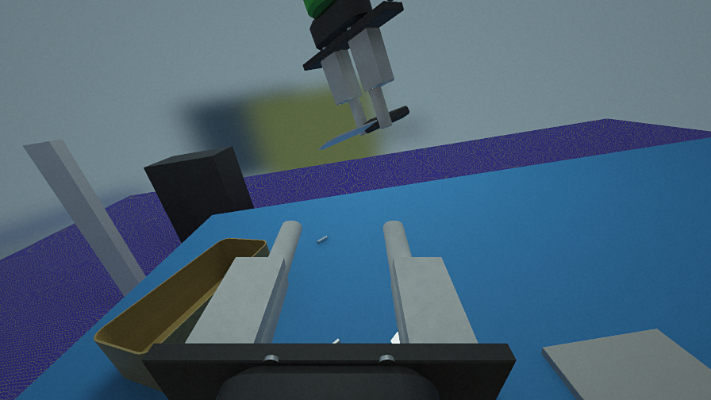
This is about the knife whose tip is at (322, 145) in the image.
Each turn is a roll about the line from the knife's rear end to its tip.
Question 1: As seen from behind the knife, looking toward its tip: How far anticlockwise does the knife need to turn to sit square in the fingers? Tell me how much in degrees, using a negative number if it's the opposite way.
13
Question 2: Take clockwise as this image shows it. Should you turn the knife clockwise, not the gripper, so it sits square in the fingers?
yes
